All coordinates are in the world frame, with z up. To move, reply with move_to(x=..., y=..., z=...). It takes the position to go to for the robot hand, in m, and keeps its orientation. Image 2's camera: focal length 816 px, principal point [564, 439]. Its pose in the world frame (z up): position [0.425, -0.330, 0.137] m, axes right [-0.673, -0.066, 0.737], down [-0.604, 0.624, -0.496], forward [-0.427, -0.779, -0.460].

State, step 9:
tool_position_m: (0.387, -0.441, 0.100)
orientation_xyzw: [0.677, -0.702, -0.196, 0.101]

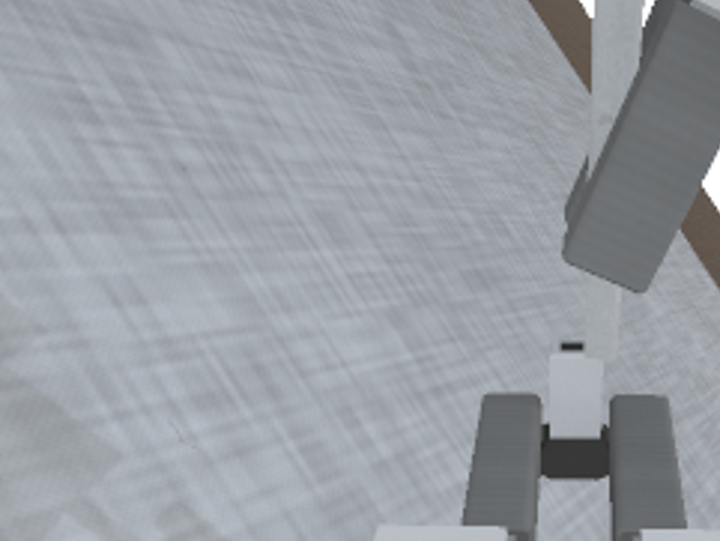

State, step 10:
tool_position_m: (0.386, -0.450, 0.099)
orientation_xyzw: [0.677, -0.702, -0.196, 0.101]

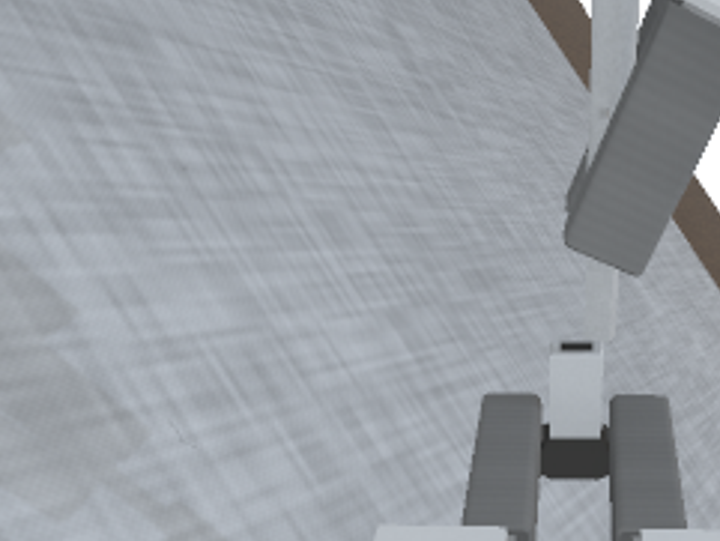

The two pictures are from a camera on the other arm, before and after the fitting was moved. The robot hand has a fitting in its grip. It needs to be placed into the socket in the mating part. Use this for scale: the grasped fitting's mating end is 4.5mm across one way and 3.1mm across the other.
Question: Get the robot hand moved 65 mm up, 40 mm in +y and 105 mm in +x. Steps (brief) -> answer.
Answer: Now at (0.386, -0.450, 0.099)
Move by (0.105, 0.040, 0.065)
x: 0.386 + 0.105 = 0.491
y: -0.450 + 0.040 = -0.410
z: 0.099 + 0.065 = 0.164
Answer: move_to(x=0.491, y=-0.410, z=0.164)

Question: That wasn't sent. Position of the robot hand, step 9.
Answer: (0.387, -0.441, 0.100)

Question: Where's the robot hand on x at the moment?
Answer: 0.386
